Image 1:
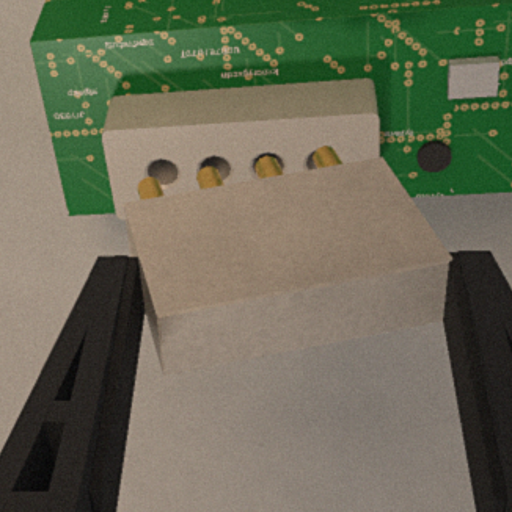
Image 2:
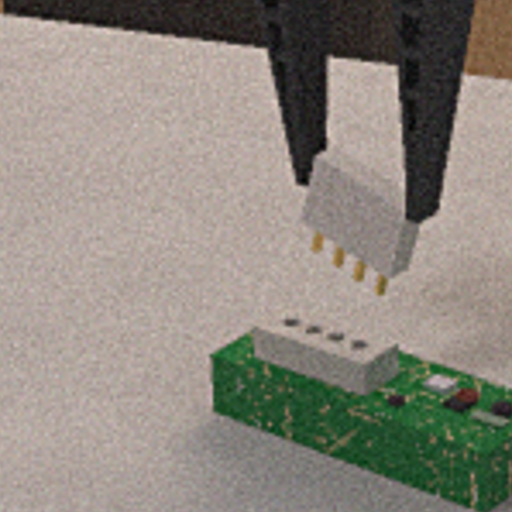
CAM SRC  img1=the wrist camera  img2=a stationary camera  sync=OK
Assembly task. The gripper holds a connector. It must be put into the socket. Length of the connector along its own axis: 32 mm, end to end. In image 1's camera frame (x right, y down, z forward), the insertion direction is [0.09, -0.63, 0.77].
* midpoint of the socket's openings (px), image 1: (241, 169)
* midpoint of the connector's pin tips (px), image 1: (237, 171)
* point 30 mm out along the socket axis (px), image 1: (235, 299)
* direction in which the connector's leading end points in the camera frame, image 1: [-0.18, -0.59, 0.79]
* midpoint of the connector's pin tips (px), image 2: (347, 271)
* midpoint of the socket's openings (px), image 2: (324, 333)
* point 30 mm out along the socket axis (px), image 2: (321, 236)
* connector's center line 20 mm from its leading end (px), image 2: (362, 213)
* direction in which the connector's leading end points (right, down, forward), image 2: [-0.26, 0.79, 0.55]
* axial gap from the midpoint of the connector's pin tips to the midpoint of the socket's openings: 15.6 mm
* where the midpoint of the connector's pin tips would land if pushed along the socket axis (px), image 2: (348, 320)
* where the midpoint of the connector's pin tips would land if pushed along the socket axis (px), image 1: (240, 110)
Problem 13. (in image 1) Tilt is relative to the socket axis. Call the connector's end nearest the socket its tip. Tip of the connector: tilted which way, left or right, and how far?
15.7° to the left
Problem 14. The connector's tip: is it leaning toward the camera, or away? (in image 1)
away
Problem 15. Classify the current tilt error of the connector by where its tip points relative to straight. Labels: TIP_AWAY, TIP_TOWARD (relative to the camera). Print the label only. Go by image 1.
TIP_AWAY
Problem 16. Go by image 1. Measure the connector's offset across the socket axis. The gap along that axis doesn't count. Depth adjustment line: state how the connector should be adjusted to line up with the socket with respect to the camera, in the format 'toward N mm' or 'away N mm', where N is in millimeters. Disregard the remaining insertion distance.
away 10.2 mm
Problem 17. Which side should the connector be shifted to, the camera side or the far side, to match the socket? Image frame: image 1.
The far side, 10.2 mm.
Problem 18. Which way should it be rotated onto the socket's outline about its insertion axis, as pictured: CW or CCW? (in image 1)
CCW
